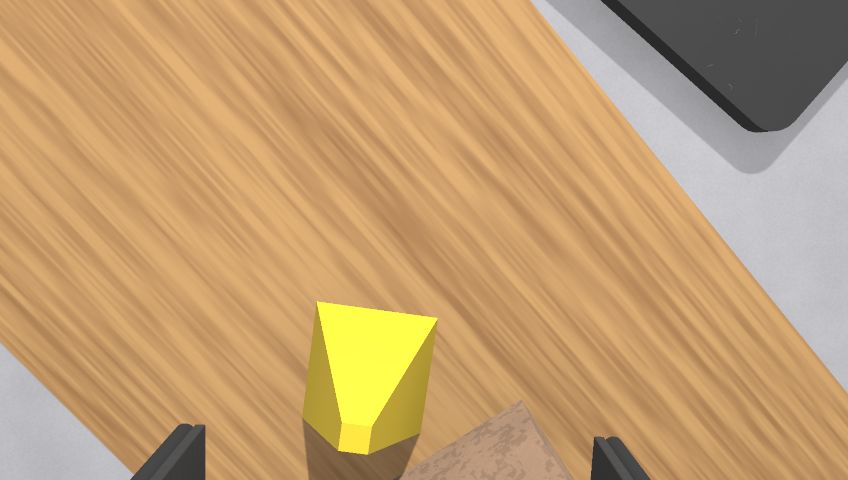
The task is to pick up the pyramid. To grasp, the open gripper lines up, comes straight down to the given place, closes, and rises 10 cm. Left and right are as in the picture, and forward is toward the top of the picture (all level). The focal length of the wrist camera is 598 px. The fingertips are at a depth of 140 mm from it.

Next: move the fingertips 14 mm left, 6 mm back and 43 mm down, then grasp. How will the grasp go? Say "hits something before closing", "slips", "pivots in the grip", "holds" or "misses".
holds

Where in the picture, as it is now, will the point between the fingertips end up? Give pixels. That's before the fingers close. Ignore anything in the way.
(355, 416)

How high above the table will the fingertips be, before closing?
29 mm

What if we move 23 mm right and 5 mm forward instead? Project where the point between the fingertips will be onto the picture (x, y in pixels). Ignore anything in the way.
(498, 447)

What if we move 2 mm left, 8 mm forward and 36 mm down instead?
(396, 378)

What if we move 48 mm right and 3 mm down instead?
(601, 460)

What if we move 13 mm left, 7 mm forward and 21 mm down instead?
(351, 402)

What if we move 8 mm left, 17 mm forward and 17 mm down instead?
(370, 372)

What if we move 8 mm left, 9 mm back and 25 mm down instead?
(374, 452)
